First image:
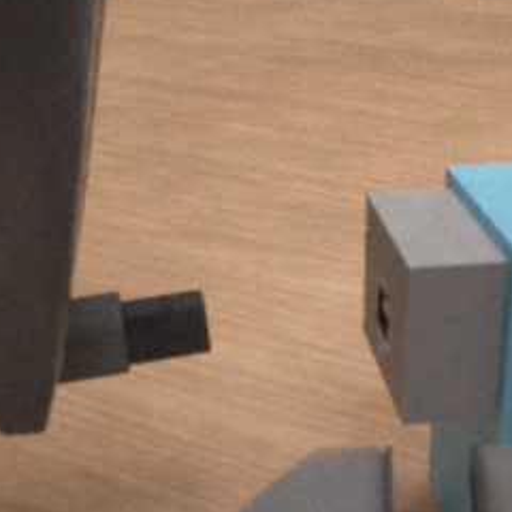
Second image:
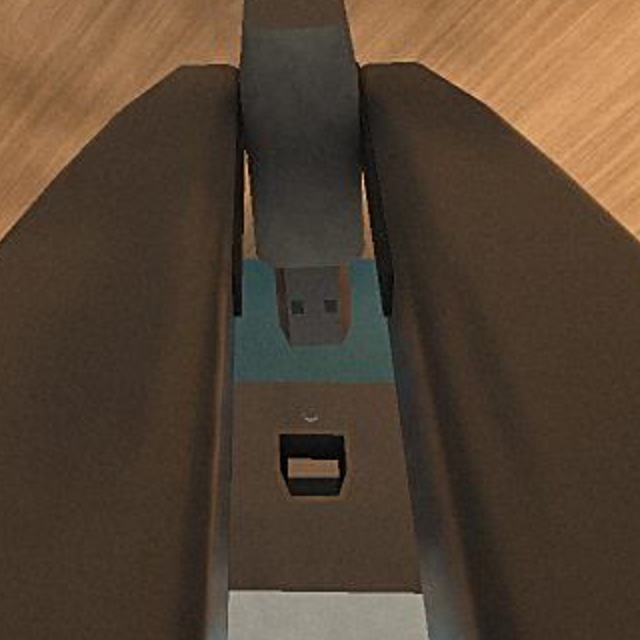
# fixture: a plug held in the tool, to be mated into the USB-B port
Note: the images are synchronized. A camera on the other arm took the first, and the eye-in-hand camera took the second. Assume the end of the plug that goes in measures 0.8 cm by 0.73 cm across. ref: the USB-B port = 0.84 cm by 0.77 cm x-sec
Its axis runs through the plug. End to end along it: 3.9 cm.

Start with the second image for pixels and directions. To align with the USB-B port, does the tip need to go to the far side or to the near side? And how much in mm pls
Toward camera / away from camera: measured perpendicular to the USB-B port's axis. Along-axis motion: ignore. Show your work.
The second image: tip at [315, 320], USB-B port at [313, 464]
The first image: tip at [206, 318], USB-B port at [383, 311]
Let g be the gap along the axis, d the offset away from the second image's camera, and s the offset to the right in the second image
s ≈ 0.1 mm
In the second image it looks 13.6 mm out along the axis: 0.53 g + 0.85 d = 13.6
In the first image it looks 26.5 mm out along the axis: 0.98 g + 0.1 d + 0.17 s = 26.5
Solving: g = 27.1 mm, d = -0.9 mm
Answer: Far side, 0.9 mm

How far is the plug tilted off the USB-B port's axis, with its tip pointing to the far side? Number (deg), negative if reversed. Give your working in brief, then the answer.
If it were straight, the plug would be seen about 39° from end-on
It's seen about 43° from end-on
Its rear end leans 43 - 39 = 4° to the far side, so its tip points to the near side
Answer: -4

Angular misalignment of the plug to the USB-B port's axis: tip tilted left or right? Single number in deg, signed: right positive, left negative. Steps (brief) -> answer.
Tip at [315, 320]
30 mm back along its center line: [299, 91]
If it were straight, that would be at [316, 104]
The difference has a component of 17.6 px left
At about 10.21 px/mm, that's 17.6 / 10.21 = 1.7 mm
Its rear end leans asin(1.7 / 30) = 3° that way, so its tip points right
Answer: 3

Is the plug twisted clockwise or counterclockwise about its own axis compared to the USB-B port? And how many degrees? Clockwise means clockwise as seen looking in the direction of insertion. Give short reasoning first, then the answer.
Across its tip, its midline runs from [279, 321] to [350, 318]
Matched to the USB-B port, that would run from [279, 321] to [350, 318]
So it's rolled about 0°
Answer: 0°
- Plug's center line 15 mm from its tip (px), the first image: [104, 334]
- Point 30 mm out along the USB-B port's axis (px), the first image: [187, 325]
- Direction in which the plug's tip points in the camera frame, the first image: [0.97, -0.15, 0.19]
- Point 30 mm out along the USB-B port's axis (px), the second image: [314, 295]
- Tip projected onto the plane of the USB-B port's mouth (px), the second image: [313, 471]
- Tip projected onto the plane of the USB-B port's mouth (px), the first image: [383, 306]

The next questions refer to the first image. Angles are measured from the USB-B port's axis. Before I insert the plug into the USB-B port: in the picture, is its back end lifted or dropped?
Dropped

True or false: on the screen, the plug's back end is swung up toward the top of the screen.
False
